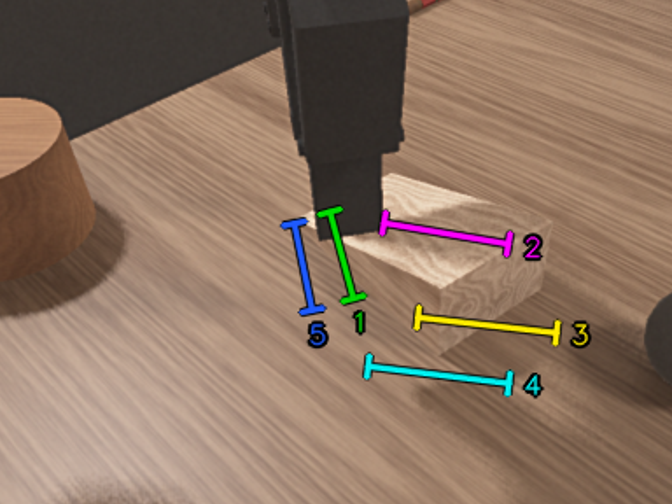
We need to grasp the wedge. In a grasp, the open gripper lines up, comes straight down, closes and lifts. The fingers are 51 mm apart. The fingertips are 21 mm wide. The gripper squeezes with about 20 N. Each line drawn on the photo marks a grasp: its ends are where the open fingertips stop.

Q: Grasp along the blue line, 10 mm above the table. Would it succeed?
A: No.
